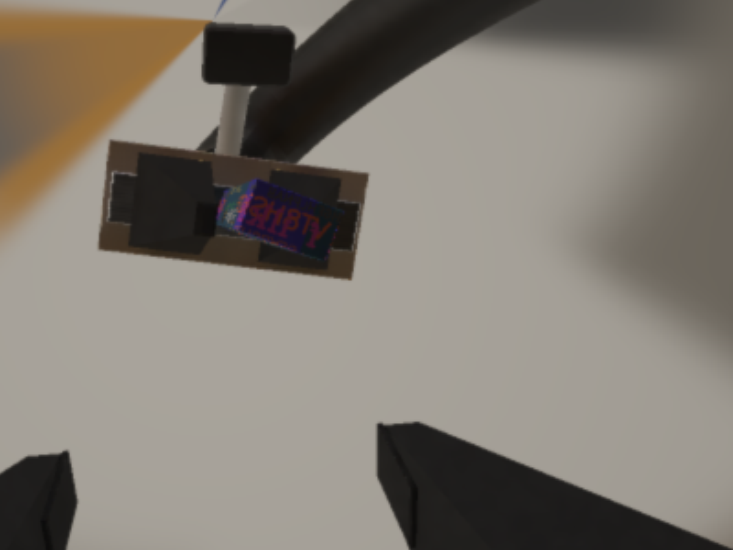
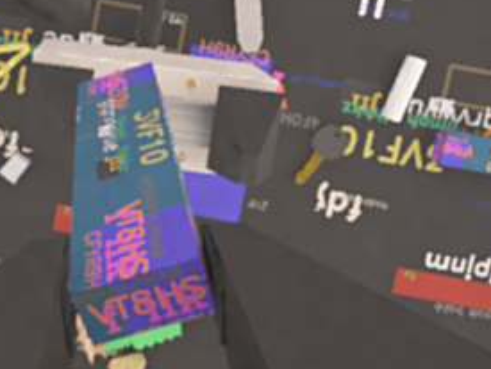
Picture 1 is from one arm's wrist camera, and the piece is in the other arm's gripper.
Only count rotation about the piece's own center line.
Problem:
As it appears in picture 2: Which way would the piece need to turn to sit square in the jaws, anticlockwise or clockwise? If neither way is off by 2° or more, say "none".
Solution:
Clockwise

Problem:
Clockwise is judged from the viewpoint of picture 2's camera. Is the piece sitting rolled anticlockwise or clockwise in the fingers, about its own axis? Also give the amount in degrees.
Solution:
13.1° anticlockwise

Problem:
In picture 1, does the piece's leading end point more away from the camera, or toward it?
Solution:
Toward
